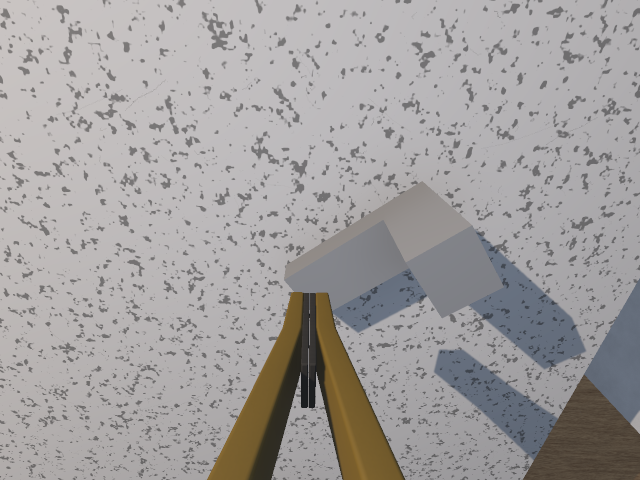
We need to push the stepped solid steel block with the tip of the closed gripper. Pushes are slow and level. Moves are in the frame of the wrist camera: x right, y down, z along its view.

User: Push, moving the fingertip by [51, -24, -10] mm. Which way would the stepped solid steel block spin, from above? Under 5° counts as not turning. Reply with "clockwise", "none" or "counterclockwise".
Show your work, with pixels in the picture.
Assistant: The push goes from [309, 312] to [428, 260].
In the picture, it goes mostly right.
The center of mass is at [394, 251]. Projected to the push's height, it's at [412, 288].
The push's line passes above the center of mass.
Pushing right, above the center of mass, turns it clockwise.
Answer: clockwise

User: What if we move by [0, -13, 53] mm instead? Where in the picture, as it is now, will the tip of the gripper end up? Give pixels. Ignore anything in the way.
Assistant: [312, 271]

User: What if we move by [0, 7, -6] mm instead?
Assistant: [309, 330]

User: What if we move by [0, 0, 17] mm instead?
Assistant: [310, 304]

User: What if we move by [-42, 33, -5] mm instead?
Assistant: [214, 388]

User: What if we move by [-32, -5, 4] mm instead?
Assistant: [241, 299]

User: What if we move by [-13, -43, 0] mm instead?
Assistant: [281, 218]

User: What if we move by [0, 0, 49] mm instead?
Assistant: [312, 294]
